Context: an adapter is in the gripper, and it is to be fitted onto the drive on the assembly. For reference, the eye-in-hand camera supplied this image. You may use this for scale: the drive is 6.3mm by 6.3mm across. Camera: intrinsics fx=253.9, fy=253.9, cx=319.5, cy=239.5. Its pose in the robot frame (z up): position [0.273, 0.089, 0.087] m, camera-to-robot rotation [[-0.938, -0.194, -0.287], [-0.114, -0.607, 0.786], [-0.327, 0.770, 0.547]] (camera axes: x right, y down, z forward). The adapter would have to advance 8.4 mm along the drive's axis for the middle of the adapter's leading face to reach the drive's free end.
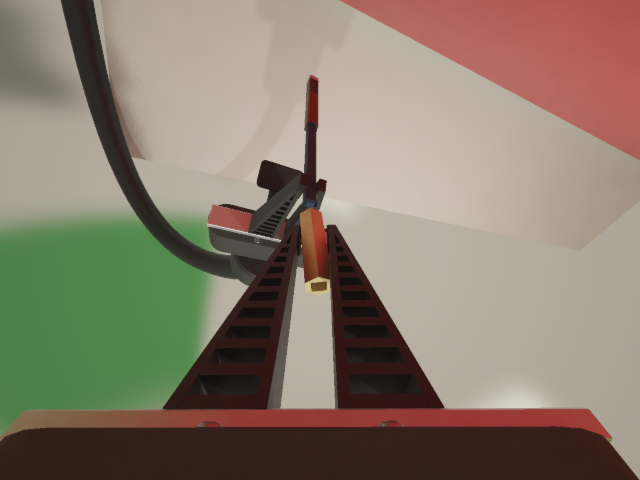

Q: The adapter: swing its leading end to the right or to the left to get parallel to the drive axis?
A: right
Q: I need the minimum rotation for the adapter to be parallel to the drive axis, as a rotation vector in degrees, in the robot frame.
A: [-11, 1, 2]
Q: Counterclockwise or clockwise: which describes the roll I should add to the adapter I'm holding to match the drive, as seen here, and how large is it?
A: Clockwise, 26°.
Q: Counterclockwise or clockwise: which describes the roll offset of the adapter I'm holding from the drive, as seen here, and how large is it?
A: Counterclockwise, 26°.
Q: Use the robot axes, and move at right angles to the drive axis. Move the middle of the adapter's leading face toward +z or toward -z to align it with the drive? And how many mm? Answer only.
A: 0 mm
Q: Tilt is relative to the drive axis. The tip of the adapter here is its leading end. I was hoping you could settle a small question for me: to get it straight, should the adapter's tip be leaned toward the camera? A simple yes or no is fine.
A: Yes
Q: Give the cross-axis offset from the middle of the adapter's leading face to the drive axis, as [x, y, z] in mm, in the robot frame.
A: [1.4, -0.1, -0.2]
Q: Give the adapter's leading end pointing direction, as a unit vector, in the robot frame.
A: [0.03, 0.99, -0.13]
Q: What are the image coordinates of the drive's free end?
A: (309, 205)
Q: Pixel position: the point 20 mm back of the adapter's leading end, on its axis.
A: (314, 243)
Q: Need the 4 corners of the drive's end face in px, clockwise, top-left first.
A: (306, 201), (315, 203), (311, 209), (303, 206)
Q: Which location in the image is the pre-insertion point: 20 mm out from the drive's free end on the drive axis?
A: (308, 233)
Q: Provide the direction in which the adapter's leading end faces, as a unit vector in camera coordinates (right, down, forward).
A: [-0.10, -0.71, 0.70]
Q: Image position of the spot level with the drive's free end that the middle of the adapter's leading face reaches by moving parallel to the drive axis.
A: (311, 205)
